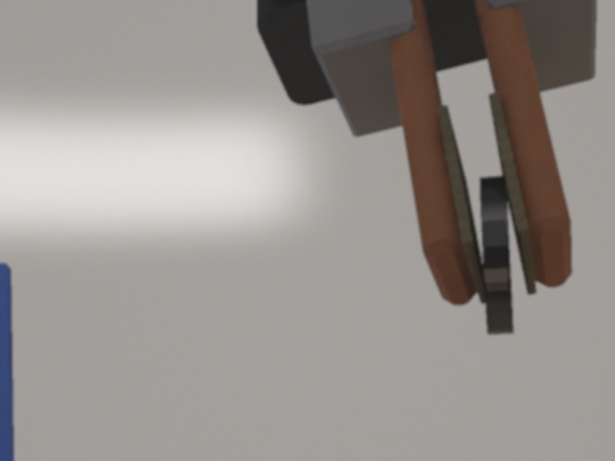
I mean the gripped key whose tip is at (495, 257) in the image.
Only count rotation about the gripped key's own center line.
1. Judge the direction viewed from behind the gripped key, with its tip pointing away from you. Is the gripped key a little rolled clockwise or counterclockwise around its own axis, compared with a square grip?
counterclockwise
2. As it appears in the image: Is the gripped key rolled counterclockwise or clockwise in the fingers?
clockwise
